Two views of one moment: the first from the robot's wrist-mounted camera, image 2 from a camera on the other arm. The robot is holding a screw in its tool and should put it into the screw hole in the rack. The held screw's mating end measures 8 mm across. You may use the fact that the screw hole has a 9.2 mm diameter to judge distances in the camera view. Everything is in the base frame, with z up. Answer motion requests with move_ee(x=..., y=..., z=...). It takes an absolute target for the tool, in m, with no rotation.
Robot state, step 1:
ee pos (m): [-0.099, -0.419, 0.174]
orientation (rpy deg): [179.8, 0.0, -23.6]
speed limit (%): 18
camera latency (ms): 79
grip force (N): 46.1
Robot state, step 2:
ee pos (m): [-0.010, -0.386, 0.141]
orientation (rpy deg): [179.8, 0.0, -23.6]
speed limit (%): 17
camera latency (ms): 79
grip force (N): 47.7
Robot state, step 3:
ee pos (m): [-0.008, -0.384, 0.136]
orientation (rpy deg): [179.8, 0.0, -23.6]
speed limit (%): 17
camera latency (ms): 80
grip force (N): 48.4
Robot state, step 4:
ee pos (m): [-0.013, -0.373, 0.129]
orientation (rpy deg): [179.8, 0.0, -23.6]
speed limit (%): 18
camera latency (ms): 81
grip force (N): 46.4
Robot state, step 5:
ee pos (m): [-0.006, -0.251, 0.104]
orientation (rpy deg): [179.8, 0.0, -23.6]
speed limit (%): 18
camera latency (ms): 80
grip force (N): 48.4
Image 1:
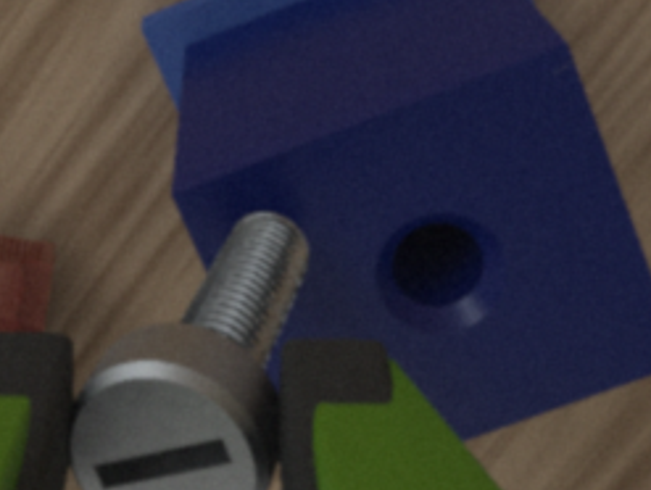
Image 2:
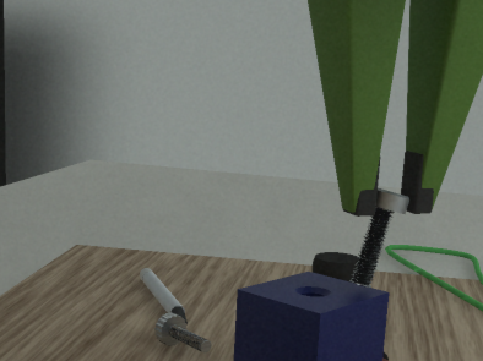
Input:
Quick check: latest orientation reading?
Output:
[179.8, 0.0, -23.6]
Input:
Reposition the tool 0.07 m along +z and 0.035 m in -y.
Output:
move_ee(x=-0.006, y=-0.286, z=0.174)
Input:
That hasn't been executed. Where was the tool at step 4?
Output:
[-0.013, -0.373, 0.129]
